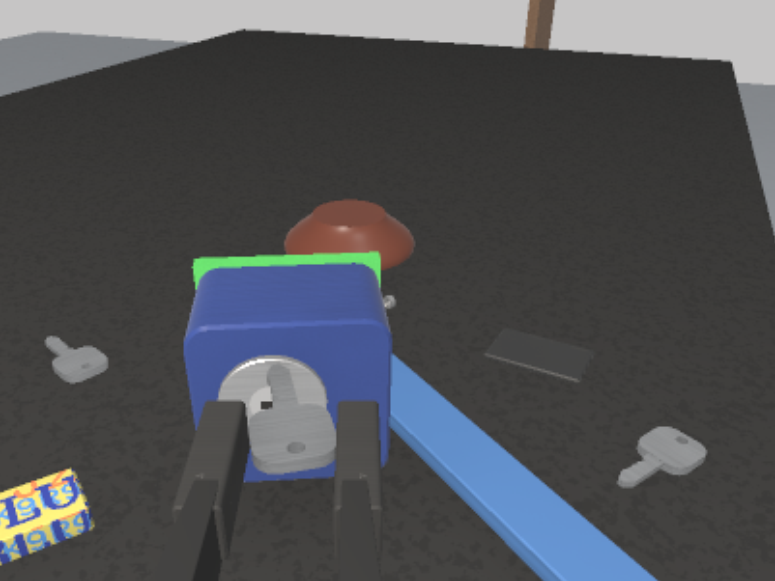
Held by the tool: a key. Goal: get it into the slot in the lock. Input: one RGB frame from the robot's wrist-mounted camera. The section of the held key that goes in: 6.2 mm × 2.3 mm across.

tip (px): (275, 368)
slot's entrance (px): (272, 404)
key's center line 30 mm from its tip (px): (293, 442)
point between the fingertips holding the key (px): (293, 424)
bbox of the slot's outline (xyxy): [260, 400, 285, 409]
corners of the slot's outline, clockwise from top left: (260, 401), (284, 400), (285, 408), (261, 409)
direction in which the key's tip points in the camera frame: [-0.23, -0.51, 0.83]
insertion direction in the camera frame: [-0.08, -0.53, 0.85]

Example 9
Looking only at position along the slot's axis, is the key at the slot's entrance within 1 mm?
yes
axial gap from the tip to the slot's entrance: 0.3 mm
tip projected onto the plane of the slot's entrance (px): (275, 367)
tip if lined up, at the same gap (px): (272, 405)

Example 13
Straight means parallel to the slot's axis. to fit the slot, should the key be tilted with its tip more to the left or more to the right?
right

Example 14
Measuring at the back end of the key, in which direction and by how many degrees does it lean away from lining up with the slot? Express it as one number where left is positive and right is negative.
-9°

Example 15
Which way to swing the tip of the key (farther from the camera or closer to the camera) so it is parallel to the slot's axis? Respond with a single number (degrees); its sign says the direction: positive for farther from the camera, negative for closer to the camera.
-1

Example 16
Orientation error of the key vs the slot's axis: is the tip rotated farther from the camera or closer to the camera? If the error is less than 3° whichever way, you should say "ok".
ok

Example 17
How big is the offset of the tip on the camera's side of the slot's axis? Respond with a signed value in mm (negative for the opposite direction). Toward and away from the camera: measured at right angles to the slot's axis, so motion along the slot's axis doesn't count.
11.9

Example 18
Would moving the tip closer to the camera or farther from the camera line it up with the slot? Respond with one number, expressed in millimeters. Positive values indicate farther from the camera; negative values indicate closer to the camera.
11.9
